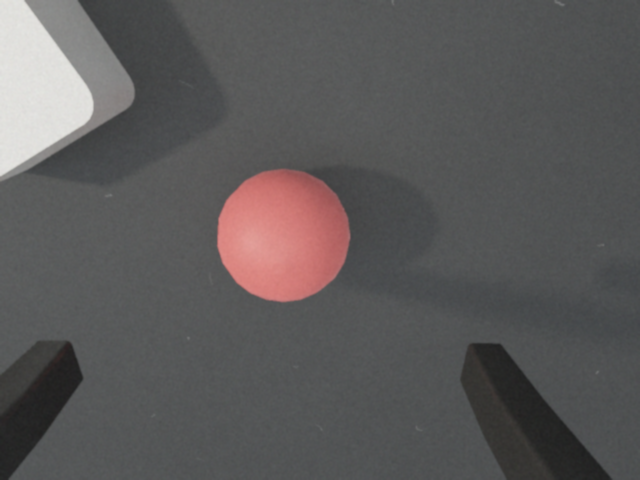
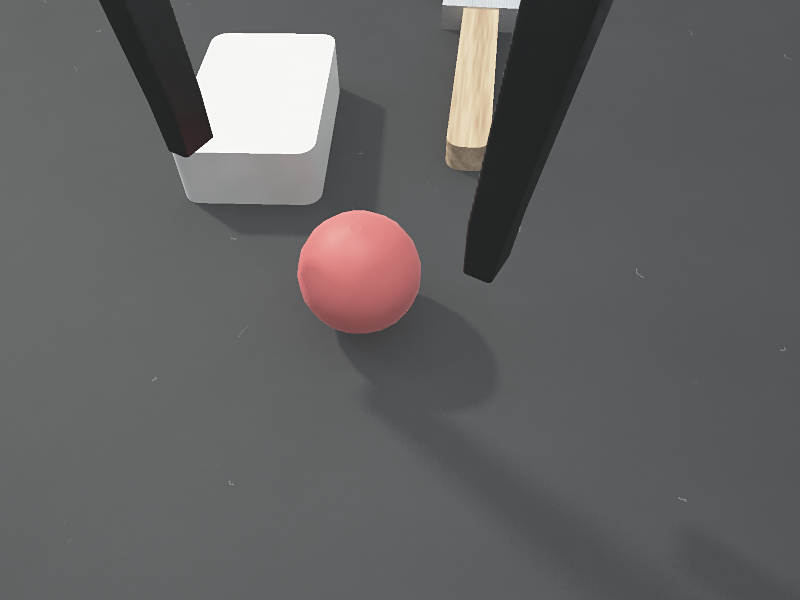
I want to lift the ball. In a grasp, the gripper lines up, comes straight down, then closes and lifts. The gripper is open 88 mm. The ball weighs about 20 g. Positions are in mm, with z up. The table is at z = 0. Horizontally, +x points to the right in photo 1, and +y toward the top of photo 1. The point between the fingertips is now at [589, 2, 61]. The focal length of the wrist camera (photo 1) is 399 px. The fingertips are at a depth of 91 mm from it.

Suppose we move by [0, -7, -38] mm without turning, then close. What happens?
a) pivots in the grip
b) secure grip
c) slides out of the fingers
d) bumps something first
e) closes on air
c
